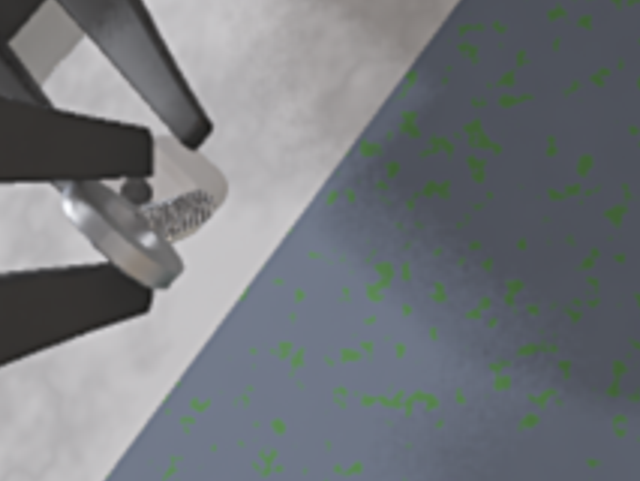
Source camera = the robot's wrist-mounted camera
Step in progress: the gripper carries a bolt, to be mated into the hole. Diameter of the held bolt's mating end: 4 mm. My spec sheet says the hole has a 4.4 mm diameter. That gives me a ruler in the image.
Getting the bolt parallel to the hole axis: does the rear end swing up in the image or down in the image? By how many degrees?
0°
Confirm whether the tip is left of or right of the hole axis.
Right
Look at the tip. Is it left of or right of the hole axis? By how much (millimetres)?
Right, 10 mm
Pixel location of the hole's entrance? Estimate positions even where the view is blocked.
(136, 193)
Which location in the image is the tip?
(200, 206)
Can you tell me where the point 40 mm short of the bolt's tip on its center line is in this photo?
(114, 235)
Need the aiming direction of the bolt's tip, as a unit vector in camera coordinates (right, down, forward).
[0.16, 0.02, 0.99]
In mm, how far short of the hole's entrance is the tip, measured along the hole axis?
Unclear from nearly end-on: probably 1 to 19 mm. A look from the side would settle it.
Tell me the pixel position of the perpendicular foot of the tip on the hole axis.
(115, 198)
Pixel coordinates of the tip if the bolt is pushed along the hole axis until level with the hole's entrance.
(215, 200)
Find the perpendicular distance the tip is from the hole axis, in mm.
10 mm
